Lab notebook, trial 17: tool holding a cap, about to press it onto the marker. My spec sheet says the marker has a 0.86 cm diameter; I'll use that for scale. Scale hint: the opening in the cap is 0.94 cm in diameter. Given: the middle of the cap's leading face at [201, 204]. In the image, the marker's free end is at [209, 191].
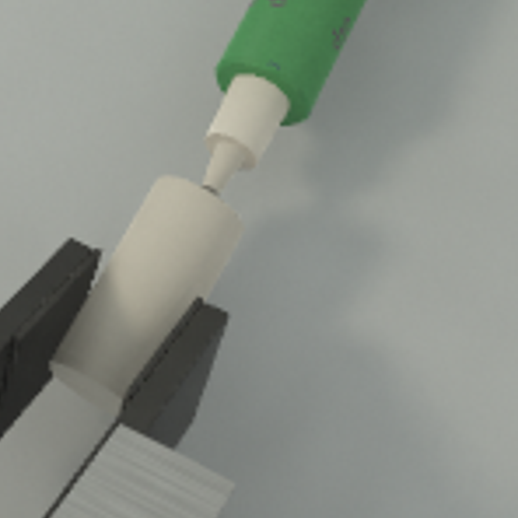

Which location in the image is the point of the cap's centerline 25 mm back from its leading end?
[106, 370]
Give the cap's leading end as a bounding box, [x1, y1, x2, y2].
[157, 174, 245, 233]
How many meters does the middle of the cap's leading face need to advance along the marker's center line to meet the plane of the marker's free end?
0.0029 m
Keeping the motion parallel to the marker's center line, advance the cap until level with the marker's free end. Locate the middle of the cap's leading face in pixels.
[210, 186]
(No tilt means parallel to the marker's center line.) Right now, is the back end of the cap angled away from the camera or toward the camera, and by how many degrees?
Away from the camera, 8.2 degrees
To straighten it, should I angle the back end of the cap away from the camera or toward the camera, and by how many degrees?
Toward the camera, 8.2 degrees
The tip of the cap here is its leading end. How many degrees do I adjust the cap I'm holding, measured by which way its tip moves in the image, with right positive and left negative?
-2.0°
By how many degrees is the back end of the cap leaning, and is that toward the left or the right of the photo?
2.0°, toward the left.
